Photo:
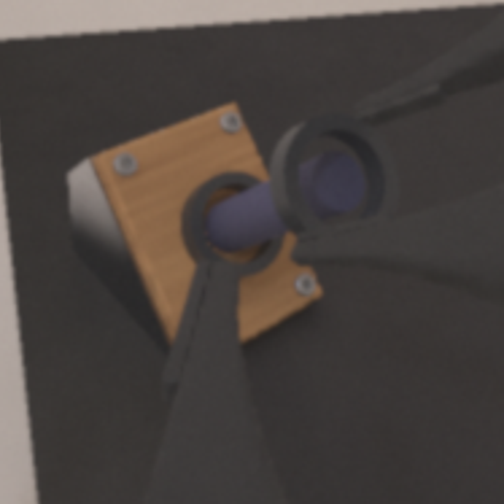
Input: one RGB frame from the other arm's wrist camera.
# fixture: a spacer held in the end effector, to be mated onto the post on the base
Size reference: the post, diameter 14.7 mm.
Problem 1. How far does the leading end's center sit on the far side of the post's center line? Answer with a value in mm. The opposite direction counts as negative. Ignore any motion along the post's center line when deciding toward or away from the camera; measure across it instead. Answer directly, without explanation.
-4.8

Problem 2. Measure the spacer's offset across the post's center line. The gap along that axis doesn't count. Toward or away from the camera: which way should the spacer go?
Away from the camera

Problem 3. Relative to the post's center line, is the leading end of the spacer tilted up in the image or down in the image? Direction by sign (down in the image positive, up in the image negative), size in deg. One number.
-3

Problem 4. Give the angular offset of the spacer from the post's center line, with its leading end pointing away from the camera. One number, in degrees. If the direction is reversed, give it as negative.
4

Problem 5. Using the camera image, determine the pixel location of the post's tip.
(339, 180)

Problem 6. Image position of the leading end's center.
(326, 184)

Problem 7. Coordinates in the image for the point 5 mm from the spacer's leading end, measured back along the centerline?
(337, 180)

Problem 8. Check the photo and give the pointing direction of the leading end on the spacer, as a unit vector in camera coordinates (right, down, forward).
[-0.49, 0.25, 0.83]

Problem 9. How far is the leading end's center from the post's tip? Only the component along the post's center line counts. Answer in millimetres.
1.4 mm

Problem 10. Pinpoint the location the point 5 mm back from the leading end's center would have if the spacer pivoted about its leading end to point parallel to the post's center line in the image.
(338, 178)

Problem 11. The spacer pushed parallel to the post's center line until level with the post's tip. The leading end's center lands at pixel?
(323, 185)

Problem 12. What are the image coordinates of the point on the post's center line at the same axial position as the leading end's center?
(342, 179)

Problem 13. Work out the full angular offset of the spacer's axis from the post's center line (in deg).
5°
